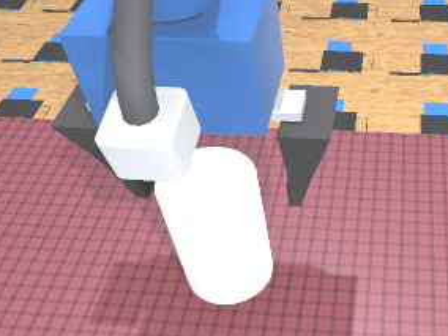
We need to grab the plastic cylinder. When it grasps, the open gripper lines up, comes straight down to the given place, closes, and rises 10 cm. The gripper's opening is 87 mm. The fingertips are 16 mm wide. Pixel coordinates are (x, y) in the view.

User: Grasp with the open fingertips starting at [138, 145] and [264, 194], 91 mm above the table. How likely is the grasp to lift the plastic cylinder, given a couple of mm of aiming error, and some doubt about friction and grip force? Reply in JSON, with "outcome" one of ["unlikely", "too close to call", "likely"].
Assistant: {"outcome": "unlikely"}
